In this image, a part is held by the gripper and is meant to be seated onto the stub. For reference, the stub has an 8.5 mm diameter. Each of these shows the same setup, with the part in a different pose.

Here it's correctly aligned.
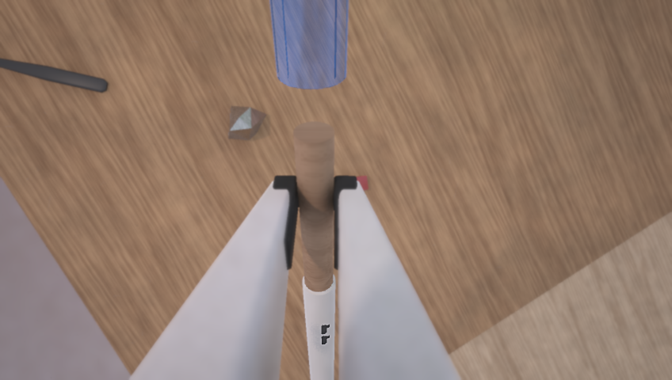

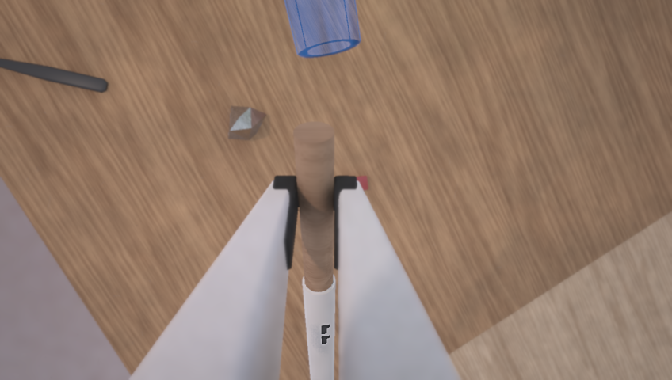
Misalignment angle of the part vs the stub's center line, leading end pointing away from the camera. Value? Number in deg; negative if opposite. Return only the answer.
-6.3
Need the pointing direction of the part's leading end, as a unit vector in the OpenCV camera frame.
[0.18, 0.81, 0.55]
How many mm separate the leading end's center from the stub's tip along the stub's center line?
14.5 mm

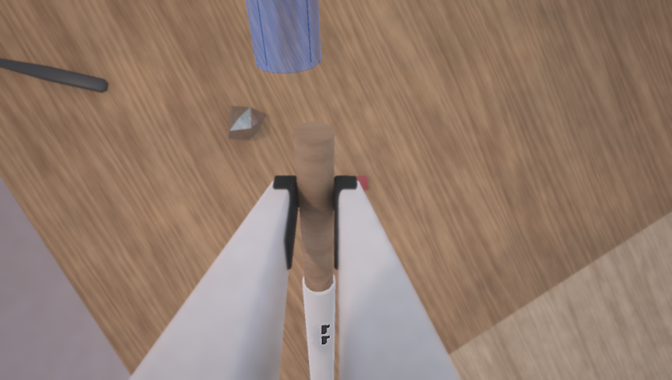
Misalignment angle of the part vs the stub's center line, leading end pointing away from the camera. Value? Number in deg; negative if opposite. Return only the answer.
-1.2
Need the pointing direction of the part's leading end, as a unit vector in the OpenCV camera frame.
[0.02, 0.78, 0.63]
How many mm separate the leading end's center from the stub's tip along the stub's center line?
12.1 mm

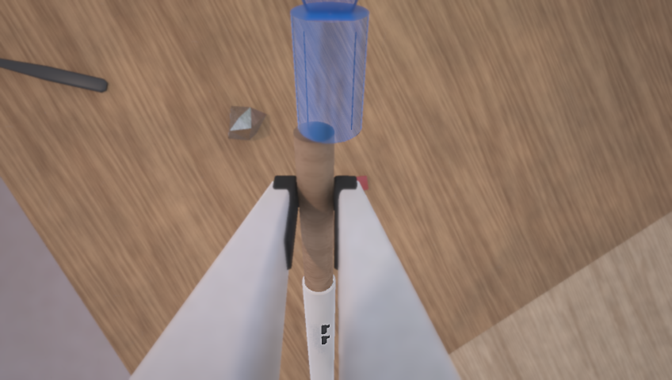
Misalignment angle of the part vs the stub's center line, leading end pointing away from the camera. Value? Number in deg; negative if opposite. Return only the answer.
0.0
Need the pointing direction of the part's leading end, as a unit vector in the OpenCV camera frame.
[-0.01, 0.76, 0.64]
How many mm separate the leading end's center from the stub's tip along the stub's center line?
1.9 mm

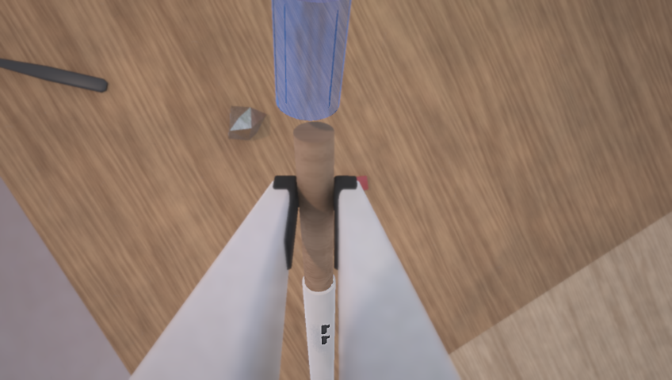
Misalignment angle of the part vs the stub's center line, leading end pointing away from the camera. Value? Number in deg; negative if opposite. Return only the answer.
8.1
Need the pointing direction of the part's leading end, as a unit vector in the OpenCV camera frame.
[-0.09, 0.67, 0.74]
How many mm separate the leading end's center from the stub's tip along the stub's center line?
5.5 mm
